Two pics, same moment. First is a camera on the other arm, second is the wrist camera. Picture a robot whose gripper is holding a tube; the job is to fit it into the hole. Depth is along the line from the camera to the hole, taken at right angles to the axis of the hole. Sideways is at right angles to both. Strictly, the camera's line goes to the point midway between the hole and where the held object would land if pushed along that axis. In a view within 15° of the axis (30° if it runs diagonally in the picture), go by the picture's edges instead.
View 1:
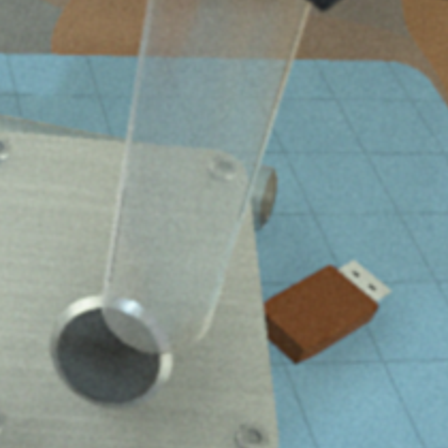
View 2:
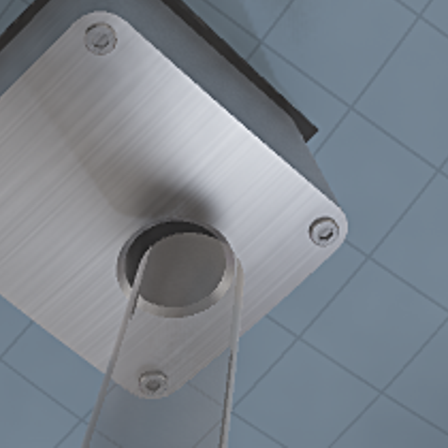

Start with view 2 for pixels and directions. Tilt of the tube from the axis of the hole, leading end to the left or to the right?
right
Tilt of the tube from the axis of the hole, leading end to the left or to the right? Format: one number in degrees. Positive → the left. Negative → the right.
-10
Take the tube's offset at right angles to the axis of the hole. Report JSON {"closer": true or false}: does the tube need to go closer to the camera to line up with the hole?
{"closer": false}
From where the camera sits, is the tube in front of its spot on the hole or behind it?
in front
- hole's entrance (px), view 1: (111, 350)
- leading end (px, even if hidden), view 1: (155, 310)
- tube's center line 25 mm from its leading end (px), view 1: (175, 223)
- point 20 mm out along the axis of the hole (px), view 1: (136, 302)
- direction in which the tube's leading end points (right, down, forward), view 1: [0.02, 0.58, 0.81]
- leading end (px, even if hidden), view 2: (191, 276)
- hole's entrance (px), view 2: (175, 268)
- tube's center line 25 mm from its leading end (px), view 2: (176, 347)
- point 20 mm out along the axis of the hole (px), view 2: (182, 319)
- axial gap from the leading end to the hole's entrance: 13.2 mm
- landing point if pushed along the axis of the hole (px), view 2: (186, 244)
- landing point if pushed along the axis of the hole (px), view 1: (138, 341)
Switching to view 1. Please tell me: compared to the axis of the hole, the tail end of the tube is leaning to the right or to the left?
left
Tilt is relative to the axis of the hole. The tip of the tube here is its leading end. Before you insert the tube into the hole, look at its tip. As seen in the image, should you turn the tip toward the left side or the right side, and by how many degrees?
The left side, 9 degrees
